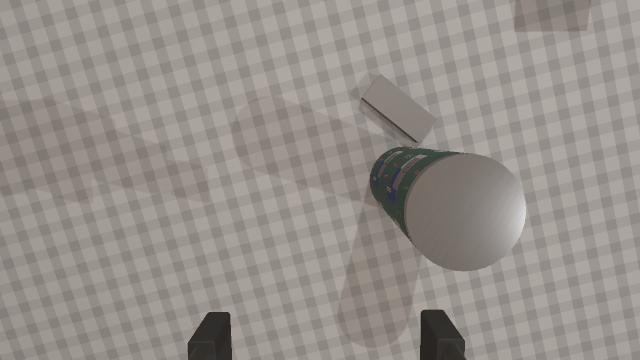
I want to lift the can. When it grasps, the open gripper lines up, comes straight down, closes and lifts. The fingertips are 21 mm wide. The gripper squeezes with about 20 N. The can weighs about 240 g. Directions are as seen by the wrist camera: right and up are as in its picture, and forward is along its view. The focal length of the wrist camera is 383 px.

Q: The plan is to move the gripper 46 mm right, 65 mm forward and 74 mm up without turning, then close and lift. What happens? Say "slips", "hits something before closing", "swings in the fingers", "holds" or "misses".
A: hits something before closing

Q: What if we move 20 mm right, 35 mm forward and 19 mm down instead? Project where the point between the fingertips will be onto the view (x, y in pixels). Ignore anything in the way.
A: (367, 348)

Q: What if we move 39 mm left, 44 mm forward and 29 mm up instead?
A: (244, 244)

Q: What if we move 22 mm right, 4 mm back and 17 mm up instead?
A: (385, 298)

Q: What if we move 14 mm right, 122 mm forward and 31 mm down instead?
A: (343, 311)

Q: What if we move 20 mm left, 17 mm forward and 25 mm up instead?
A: (278, 263)

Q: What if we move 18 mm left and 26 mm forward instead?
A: (283, 315)
